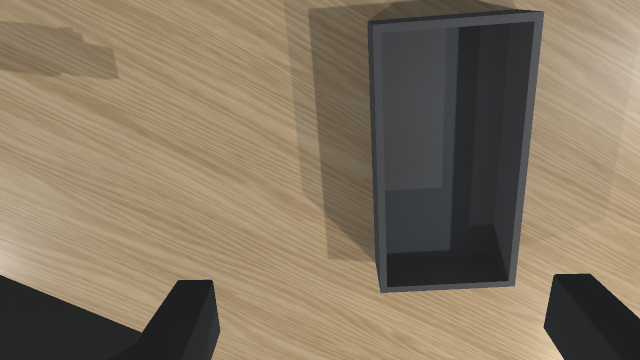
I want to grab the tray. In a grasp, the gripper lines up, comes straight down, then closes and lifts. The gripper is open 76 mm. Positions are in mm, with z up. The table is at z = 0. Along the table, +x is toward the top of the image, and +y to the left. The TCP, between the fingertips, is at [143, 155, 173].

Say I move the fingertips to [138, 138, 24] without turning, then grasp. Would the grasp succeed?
Yes.

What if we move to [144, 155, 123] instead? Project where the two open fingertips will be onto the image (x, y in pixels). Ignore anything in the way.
[251, 210] and [480, 205]

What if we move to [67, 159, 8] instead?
[281, 238] and [401, 236]

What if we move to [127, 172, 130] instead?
[201, 263] and [428, 259]

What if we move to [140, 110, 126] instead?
[387, 226] and [621, 221]

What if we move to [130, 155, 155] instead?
[236, 304] and [508, 300]

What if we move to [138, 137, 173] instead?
[294, 325] and [622, 320]
